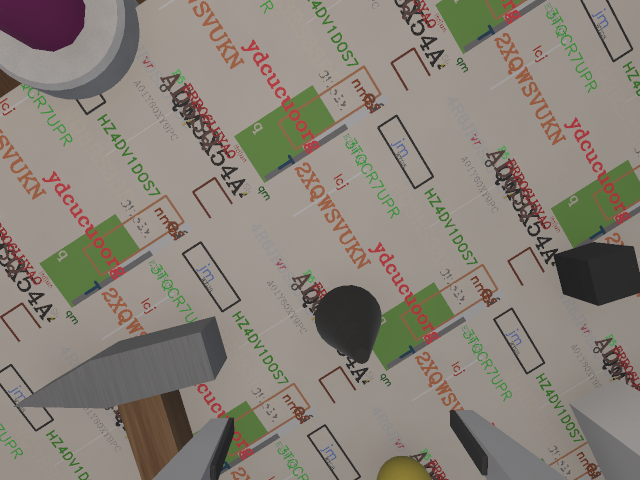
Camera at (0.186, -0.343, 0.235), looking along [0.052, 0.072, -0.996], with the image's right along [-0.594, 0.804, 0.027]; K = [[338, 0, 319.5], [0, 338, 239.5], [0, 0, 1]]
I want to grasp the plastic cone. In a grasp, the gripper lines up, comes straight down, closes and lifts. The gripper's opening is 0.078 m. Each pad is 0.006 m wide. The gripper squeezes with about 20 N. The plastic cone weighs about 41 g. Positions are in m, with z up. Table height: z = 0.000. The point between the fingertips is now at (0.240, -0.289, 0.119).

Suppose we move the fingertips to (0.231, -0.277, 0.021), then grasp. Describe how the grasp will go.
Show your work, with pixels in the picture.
Open fingertips: (291, 330) and (410, 327)
Their height above the table: 0.021 m
Way in: clear.
The fingers overlap it by 0.043 m from their tips.
Width at the pads: 0.034 m
Once gripped, the pads press on it about 15° from head-on.
Weight: about 41 g
Center of mass: (351, 327), 0.001 m horizontally from the middle of where it's gripped
The pads can hold that.
Answer: It's held firmly, and lifts cleanly.

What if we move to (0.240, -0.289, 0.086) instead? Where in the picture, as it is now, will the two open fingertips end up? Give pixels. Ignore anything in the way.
(250, 379) and (420, 374)

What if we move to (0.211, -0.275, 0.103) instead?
(314, 364) and (505, 358)
